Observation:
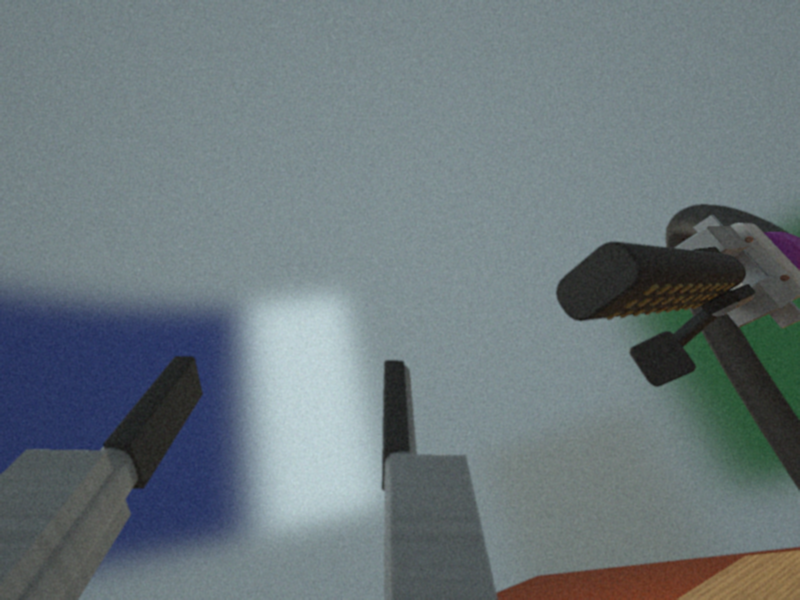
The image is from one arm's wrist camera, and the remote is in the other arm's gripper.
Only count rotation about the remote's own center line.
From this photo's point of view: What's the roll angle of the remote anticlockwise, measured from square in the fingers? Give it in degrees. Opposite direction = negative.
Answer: +3

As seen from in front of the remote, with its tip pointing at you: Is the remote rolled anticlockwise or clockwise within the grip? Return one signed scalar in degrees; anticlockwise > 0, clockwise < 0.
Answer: +3
